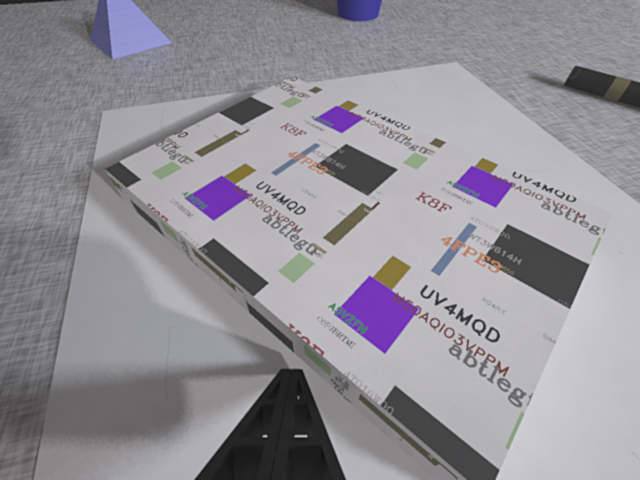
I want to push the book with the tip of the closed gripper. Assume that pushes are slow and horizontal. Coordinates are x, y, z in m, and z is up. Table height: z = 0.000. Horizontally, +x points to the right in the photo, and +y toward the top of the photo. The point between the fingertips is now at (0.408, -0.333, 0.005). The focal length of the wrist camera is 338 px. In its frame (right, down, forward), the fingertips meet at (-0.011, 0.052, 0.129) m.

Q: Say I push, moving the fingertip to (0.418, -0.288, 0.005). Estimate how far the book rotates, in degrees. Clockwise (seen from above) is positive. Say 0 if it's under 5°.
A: 0
